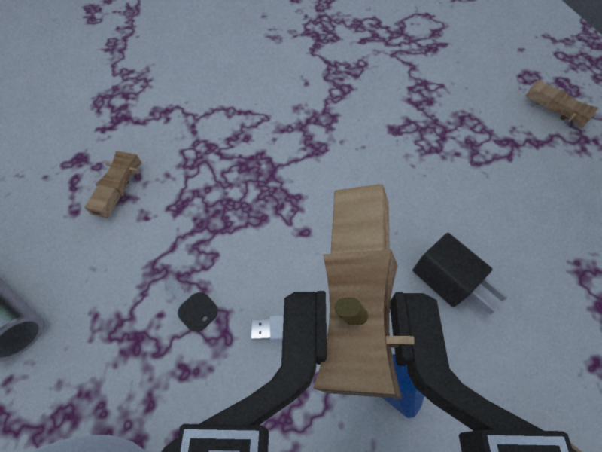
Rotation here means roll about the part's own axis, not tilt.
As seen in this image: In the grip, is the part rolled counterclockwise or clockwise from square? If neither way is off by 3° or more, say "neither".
Counterclockwise
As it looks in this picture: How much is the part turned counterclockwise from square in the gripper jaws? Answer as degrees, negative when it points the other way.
21
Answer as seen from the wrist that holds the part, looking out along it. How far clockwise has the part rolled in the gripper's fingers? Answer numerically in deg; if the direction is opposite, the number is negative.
-21
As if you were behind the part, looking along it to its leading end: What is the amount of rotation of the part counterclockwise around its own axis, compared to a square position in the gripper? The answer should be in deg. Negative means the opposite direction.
21
